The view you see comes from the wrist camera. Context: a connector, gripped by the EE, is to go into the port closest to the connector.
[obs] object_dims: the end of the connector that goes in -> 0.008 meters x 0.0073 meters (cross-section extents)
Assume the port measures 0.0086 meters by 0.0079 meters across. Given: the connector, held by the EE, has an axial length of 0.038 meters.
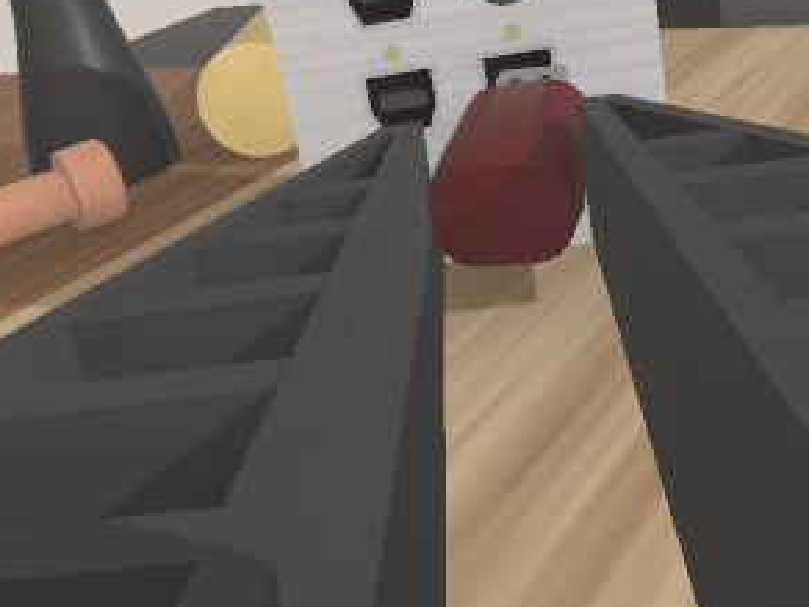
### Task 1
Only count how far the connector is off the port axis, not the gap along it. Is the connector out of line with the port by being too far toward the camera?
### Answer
No
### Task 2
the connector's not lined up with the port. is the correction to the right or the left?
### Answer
to the left
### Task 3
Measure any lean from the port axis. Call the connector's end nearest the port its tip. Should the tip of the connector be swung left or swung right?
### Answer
It should be swung left.
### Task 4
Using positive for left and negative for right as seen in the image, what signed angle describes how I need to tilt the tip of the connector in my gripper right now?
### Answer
7.9°
